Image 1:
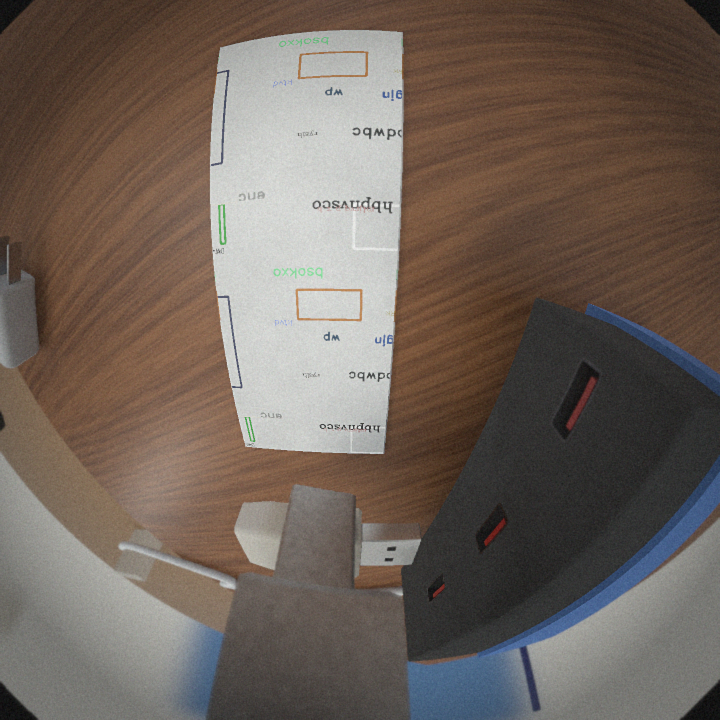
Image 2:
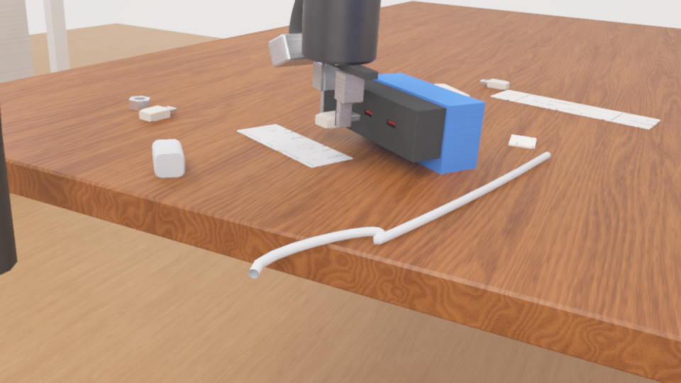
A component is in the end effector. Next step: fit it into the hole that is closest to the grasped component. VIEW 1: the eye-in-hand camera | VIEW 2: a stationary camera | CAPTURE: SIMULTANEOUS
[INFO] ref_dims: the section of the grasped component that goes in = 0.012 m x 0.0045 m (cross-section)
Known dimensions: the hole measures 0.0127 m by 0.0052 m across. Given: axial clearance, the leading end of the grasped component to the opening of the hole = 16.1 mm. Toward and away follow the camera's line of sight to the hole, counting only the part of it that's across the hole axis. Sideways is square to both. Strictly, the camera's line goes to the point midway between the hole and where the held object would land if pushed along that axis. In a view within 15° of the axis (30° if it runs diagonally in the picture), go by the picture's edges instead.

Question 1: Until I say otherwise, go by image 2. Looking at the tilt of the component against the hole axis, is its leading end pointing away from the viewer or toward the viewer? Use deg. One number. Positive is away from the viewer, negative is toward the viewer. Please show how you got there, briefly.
If it were straight, the component would be seen about 58° from end-on
It's seen about 51° from end-on
Its back end leans 58 - 51 = 7° toward the viewer, so its leading end points away from the viewer
Answer: 7
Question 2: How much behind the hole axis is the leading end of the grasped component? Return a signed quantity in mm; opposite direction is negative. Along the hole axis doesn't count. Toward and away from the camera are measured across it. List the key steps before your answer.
Image 2: leading end at (355, 115), hole at (367, 113)
Image 1: leading end at (415, 544), hole at (490, 529)
Let g be the gap along the axis, d the offset away from image 2's camera, and s the offset downward in image 2
s ≈ 1.1 mm
In image 2 it looks 10.8 mm out along the axis: 0.84 g + 0.54 d = 10.8
In image 1 it looks 15.8 mm out along the axis: 0.85 g - 0.34 d + 0.41 s = 15.8
Solving: g = 16.1 mm, d = -5.0 mm
Answer: -5.0
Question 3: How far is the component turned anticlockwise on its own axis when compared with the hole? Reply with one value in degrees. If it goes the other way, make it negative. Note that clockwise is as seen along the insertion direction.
0
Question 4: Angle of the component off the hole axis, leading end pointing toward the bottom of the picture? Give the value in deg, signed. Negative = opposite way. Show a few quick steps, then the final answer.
Leading end at (355, 115)
30 mm back along its center line: (327, 120)
If it were straight, that would be at (324, 118)
The difference has a component of 1.7 px toward the bottom of the picture
At about 1.22 px/mm, that's 1.7 / 1.22 = 1.4 mm
Its back end leans asin(1.4 / 30) = 3° that way, so its leading end points toward the top of the picture
Answer: -3
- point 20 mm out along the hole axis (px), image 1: (405, 530)
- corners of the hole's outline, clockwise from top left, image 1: (500, 504), (507, 522), (480, 553), (475, 535)
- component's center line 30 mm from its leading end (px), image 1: (276, 538)
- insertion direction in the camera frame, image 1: [0.98, 0.16, 0.07]
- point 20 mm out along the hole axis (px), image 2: (348, 115)
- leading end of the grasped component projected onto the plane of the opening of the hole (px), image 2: (371, 114)
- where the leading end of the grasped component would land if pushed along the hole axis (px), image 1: (480, 543)
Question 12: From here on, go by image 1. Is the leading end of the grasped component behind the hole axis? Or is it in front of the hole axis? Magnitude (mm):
behind, 4.2 mm
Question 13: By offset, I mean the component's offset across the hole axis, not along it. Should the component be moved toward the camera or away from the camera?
toward the camera
